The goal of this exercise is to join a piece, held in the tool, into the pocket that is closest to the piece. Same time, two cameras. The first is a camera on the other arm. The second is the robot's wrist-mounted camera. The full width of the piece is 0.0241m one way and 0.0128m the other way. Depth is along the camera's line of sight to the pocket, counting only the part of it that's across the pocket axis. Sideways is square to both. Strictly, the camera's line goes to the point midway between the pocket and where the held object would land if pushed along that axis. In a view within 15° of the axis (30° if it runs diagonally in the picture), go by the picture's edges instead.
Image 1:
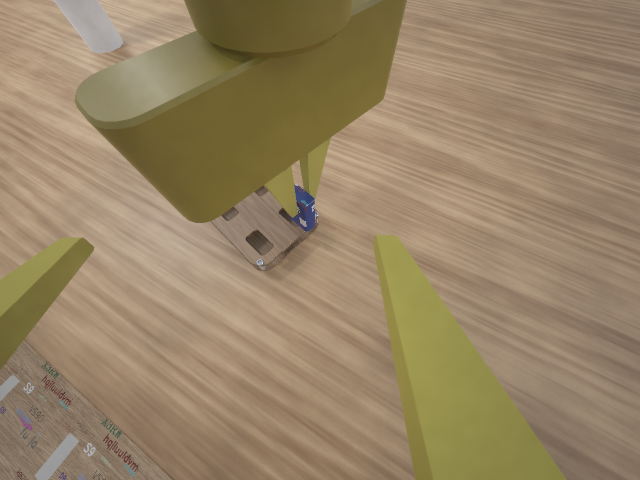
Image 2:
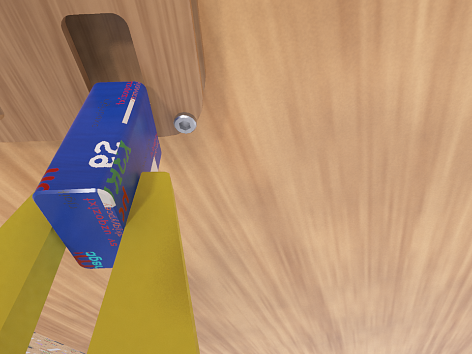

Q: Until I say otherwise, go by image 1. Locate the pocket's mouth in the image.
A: (292, 215)
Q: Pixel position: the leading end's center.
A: (302, 220)
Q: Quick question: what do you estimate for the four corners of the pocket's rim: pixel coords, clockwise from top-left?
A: (277, 211), (288, 202), (307, 218), (295, 228)
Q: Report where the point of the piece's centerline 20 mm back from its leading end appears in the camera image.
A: (301, 207)
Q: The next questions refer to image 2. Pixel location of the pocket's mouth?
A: (110, 71)
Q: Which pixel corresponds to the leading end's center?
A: (130, 123)
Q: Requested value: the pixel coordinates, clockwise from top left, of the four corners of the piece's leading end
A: (92, 83), (143, 81), (161, 156), (119, 157)
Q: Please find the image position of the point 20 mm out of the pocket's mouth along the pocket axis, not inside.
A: (83, 122)
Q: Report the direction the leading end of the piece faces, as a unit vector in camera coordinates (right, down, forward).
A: [-0.04, -0.70, 0.71]
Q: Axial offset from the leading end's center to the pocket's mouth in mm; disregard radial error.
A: 3.1 mm
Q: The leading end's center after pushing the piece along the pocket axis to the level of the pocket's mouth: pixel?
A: (133, 116)
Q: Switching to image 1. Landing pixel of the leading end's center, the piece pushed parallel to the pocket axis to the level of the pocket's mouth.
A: (303, 222)
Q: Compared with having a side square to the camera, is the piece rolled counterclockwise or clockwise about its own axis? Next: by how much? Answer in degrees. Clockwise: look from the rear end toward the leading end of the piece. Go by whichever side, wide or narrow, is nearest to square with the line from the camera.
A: 36° counterclockwise
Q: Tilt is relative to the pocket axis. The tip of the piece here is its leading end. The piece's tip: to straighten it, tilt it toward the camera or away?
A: Away, by 3°.
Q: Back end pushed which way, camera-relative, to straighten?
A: Toward the camera.
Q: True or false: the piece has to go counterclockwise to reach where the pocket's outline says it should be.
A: True.
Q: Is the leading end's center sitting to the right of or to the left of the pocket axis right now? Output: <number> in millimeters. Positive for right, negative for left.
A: 8.9
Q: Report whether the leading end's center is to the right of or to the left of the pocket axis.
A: Right
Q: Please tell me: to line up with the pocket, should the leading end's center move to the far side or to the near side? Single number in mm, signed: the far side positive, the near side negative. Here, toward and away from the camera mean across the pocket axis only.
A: 9.9
